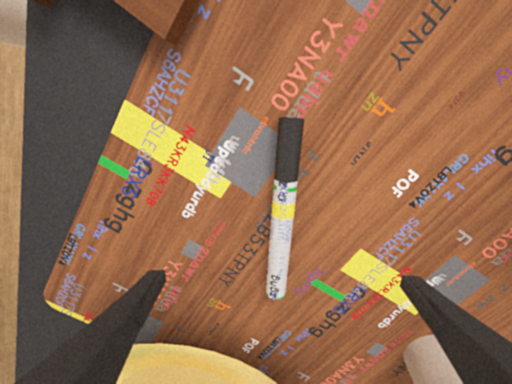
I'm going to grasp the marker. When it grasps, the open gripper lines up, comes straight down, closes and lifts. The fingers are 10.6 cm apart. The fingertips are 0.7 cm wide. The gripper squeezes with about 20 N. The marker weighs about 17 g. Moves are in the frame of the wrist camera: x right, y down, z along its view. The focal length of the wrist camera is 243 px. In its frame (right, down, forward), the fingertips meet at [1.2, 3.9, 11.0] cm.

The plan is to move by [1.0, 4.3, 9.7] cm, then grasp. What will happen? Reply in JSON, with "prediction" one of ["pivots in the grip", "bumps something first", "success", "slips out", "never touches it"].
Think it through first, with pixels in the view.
Open fingertips: [219, 286] and [343, 289]
Their height above the table: 0.4 cm
Way in: clear.
The fingers overlap it by 1.2 cm from their tips.
Width at the pads: 1.5 cm
Once gripped, the pads press on it head-on.
Weight: about 17 g
Center of mass: [282, 217], 7.0 cm horizontally from the middle of where it's gripped
The pads can hold that.
Answer: {"prediction": "success"}
